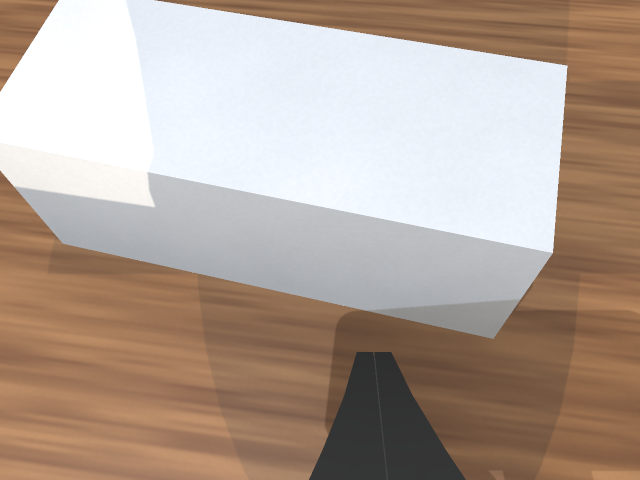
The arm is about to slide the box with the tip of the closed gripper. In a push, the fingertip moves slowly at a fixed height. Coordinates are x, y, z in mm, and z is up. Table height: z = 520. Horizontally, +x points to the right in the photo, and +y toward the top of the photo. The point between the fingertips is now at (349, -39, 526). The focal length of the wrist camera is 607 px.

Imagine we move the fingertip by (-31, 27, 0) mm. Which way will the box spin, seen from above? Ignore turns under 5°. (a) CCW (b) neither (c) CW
c
